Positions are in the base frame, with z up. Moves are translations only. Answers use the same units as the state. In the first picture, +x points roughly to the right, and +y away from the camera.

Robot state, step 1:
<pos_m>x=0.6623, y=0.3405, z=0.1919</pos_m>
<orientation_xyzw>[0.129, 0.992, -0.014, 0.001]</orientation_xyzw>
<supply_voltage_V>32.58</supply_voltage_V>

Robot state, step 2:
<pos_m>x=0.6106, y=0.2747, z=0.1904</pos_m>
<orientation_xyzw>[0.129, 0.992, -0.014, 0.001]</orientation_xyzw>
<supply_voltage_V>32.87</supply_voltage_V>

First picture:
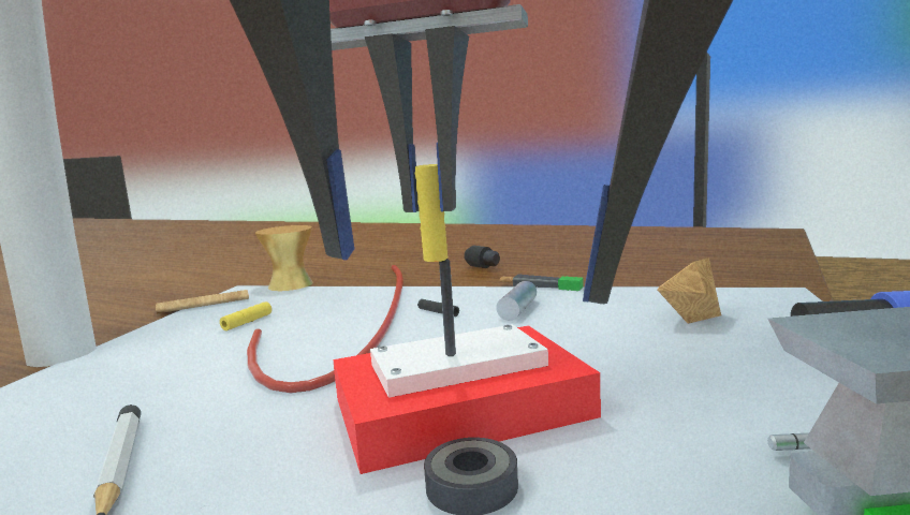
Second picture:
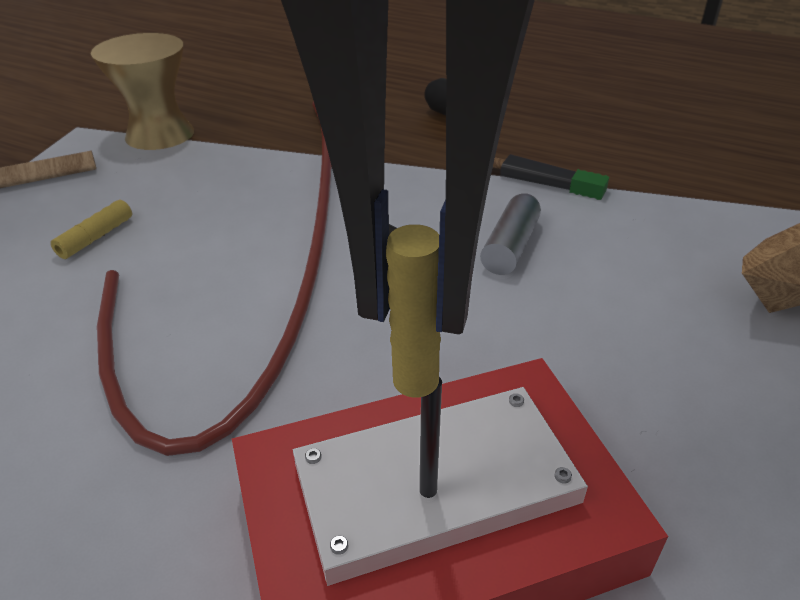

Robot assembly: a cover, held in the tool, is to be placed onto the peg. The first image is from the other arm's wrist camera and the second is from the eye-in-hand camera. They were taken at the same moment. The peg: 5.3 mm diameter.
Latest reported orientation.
[0.129, 0.992, -0.014, 0.001]

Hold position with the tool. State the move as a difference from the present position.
x=0.0000, y=0.0000, z=0.0000

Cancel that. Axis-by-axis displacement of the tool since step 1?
x=-0.0517, y=-0.0658, z=-0.0015
